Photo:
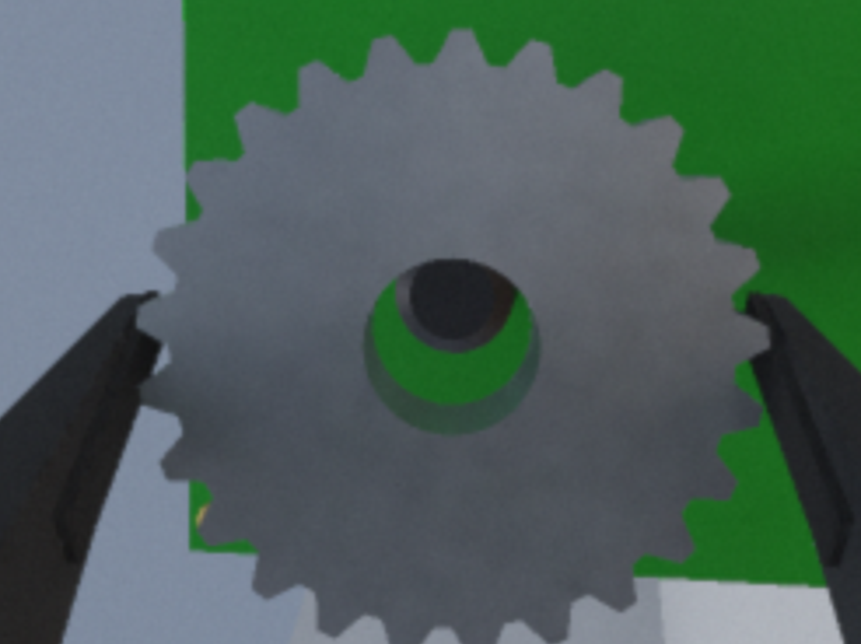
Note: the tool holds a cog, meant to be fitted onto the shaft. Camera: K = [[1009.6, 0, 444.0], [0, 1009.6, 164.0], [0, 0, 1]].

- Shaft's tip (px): (451, 297)
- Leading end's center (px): (451, 325)
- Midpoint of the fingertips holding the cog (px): (452, 312)
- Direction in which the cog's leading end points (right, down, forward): [0.01, -0.01, 1.00]
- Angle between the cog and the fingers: 30°
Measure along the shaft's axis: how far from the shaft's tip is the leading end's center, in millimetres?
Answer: Can't tell exactly when looking along the axis: probably 9 to 22 mm. A side view would settle it.
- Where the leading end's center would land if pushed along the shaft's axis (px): (465, 304)
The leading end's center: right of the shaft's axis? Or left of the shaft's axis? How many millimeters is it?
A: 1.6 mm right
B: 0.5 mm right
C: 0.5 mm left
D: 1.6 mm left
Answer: A
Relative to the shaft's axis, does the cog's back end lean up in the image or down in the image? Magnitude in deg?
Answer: 1° up
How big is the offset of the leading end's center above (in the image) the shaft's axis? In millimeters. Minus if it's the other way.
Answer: -0.9
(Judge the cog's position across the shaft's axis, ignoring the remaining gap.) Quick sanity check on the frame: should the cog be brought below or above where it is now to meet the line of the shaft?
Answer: Above
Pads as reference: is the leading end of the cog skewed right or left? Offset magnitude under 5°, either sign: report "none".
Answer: none
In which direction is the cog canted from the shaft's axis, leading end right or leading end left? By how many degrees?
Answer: 7° left
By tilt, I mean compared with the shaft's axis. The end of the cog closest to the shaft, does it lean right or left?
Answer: It leans left.
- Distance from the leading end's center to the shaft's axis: 1.8 mm
